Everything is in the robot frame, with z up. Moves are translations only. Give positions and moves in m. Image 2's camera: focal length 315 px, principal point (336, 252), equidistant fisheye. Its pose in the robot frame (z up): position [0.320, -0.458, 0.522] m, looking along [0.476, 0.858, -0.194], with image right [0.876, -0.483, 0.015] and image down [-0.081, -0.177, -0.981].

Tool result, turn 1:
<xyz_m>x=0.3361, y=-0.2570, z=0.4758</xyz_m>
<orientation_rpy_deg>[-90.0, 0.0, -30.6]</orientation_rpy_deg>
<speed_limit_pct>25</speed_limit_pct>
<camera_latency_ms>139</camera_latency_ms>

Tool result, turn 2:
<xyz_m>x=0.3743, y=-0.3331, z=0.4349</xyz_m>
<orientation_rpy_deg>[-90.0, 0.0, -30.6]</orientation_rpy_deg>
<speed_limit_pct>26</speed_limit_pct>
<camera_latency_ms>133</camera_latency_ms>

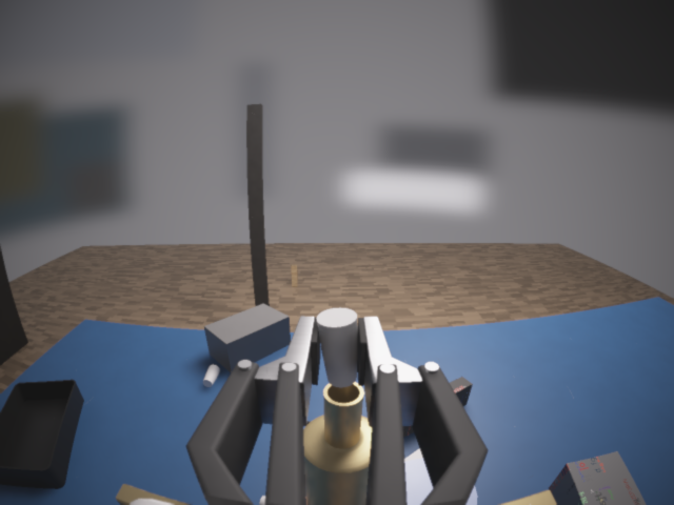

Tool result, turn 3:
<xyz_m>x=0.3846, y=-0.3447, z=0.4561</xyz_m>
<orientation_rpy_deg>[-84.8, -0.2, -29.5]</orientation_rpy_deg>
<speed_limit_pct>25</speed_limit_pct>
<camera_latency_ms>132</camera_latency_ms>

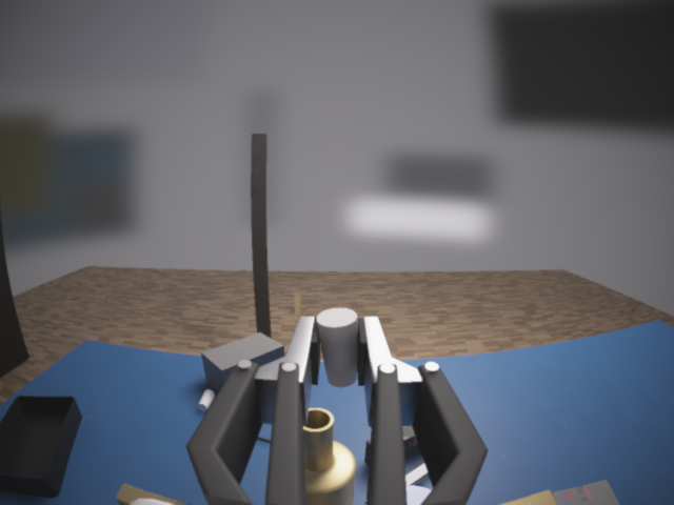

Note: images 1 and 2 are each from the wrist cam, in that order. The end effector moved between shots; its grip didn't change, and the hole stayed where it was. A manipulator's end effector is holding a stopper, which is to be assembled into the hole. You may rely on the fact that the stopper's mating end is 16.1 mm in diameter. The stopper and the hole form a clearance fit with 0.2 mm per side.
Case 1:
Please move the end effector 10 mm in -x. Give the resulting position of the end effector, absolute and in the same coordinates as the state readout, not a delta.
x=0.3746, y=-0.3447, z=0.4561
